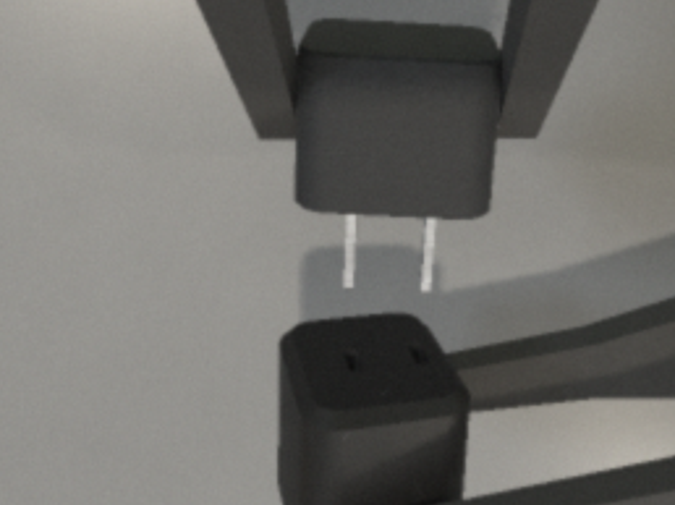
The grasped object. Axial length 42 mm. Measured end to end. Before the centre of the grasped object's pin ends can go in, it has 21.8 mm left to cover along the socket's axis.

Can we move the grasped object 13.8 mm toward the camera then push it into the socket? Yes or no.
No. That move goes the wrong way. Swing the grasped object's rear end 2 degrees away from the camera, pivoting on its leading end. Twist it 16 degrees counterclockwise, as seen from its rear end. Move the grasped object 13.8 mm away from the camera. Then slide it straight in.

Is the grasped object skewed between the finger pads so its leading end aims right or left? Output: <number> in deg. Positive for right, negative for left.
-3

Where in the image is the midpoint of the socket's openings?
[385, 355]

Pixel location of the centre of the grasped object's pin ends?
[387, 282]

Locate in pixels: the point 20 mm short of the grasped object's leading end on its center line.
[393, 171]

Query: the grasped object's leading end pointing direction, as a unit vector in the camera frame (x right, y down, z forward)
[-0.06, 0.96, 0.29]

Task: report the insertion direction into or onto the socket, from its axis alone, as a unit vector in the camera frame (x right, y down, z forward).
[-0.05, 0.97, 0.25]

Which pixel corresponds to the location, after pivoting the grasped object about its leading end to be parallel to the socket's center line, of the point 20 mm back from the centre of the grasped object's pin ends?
[392, 169]

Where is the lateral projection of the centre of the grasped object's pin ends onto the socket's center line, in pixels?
[390, 249]

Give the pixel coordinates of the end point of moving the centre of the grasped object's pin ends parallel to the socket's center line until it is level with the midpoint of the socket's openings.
[382, 397]

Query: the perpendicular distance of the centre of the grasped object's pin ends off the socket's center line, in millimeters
13.8

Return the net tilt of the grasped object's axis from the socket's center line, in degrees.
2
